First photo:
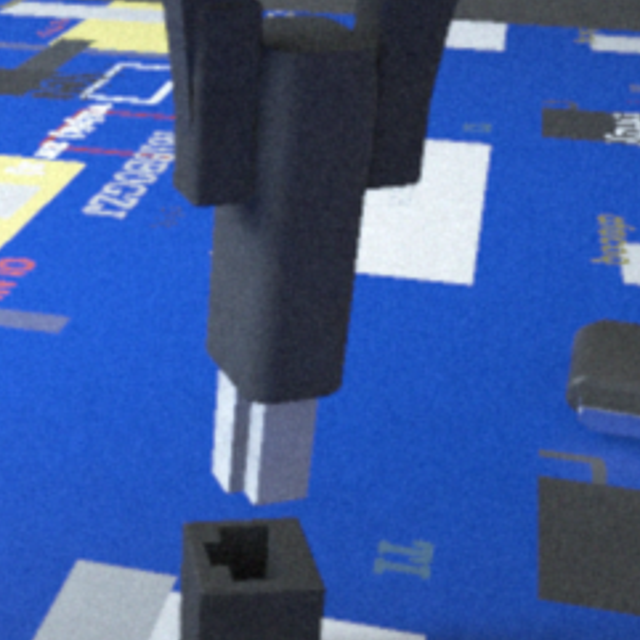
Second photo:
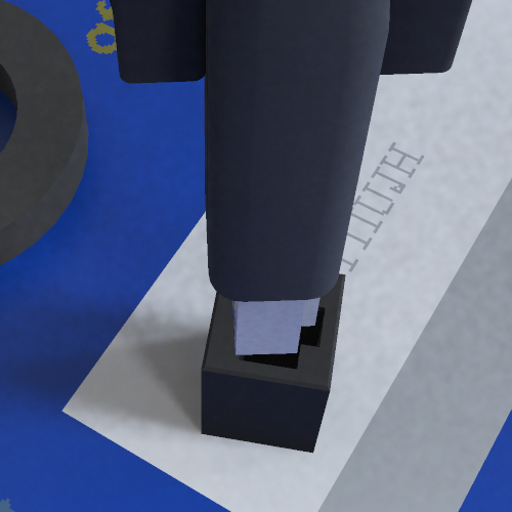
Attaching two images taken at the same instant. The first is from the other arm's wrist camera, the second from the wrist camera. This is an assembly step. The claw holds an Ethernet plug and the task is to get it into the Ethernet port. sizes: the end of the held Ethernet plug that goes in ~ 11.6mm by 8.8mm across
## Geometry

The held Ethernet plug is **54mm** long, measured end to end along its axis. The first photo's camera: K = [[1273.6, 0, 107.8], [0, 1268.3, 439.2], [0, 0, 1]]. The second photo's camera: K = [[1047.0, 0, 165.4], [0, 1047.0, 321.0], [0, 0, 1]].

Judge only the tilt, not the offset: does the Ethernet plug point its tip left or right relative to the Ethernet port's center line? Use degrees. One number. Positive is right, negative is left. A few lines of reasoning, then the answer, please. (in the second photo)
Tip at (262, 308)
30 mm back along its center line: (278, 133)
If it were straight, that would be at (280, 143)
The difference has a component of 3.2 px left
At about 11.78 px/mm, that's 3.2 / 11.78 = 0.3 mm
Its back end leans asin(0.3 / 30) = 1° that way, so its tip points right
So: 1
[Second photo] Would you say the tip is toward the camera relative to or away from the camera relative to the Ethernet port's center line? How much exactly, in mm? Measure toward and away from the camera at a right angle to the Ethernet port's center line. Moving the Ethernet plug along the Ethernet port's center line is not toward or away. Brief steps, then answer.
The second photo: tip at (262, 308), Ethernet port at (275, 319)
The first photo: tip at (262, 477), Ethernet port at (251, 552)
Let g be the gap along the axis, d the offset away from the second photo's camera, and s the offset to the right in the second photo
s ≈ -1.5 mm
In the second photo it looks 1.1 mm out along the axis: 0.46 g + 0.89 d + 0.01 s = 1.1
In the first photo it looks 9.2 mm out along the axis: 0.83 g - 0.55 d - 0.14 s = 9.2
Solving: g = 8.7 mm, d = -3.2 mm
So: Toward, 3.2 mm
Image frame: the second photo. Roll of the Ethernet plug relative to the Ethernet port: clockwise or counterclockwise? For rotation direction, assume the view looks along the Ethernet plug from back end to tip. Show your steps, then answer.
Across its tip, its midline runs from (223, 309) to (302, 307)
Matched to the Ethernet port, that would run from (223, 302) to (302, 314)
So it's rolled about 12° counterclockwise
So: Counterclockwise
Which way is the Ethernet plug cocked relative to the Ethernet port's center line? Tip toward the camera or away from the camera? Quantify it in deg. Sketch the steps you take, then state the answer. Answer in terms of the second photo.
If it were straight, the Ethernet plug would be seen about 28° from end-on
It's seen about 30° from end-on
Its back end leans 30 - 28 = 2° away from the camera, so its tip points toward the camera
So: Toward, 2°
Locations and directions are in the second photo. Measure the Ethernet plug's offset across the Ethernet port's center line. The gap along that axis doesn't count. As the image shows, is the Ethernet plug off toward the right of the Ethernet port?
No
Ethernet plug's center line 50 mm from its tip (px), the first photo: (299, 69)
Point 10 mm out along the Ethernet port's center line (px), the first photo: (256, 483)
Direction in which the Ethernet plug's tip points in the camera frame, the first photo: [-0.01, 0.85, 0.52]
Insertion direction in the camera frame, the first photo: [0.00, 0.87, 0.49]
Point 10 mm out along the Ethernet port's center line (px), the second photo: (280, 278)
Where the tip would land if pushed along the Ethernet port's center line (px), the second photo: (259, 343)
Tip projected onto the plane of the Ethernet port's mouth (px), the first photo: (257, 536)
